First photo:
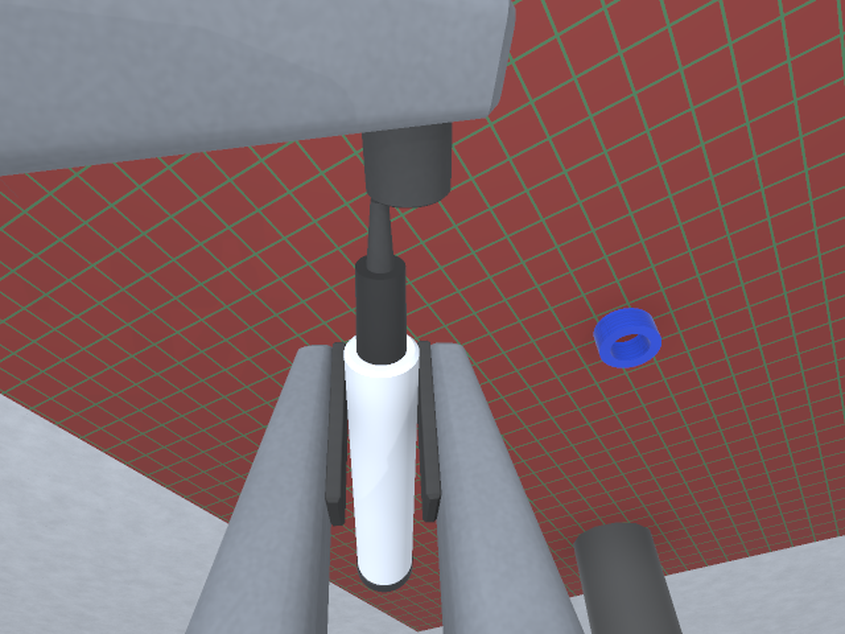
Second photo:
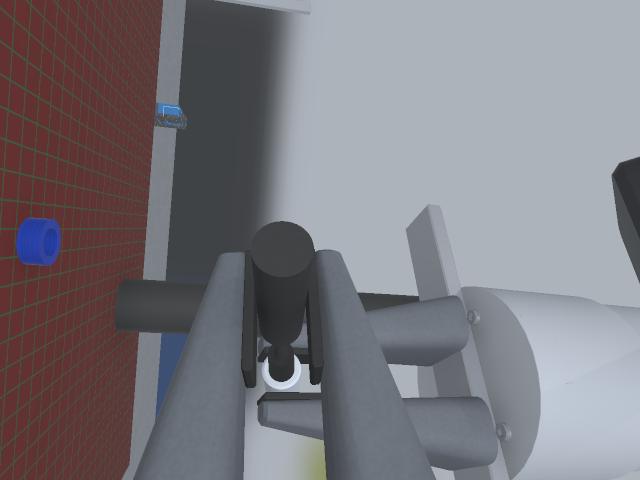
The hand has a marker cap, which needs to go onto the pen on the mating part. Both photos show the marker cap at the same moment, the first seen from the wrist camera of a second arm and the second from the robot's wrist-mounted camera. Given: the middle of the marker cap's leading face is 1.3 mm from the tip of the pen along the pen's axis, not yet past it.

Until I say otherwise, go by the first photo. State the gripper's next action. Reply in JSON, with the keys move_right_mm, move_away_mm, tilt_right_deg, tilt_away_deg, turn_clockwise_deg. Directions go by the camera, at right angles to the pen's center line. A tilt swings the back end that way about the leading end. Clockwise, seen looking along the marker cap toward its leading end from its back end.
{"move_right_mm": -3.3, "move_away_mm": 0.0, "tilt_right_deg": 2, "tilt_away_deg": 1, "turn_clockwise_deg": 0}
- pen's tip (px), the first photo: (379, 199)
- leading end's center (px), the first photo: (408, 189)
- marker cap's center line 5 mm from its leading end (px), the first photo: (407, 146)
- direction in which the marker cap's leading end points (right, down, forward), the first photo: [0.01, 0.78, 0.62]
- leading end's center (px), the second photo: (280, 325)
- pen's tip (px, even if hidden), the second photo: (280, 341)
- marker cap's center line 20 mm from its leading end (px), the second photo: (281, 290)
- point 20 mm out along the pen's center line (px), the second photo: (279, 305)
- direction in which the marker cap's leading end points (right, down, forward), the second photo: [-0.08, 0.49, 0.87]
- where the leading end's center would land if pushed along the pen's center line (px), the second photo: (280, 327)
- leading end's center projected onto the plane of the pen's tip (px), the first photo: (408, 200)
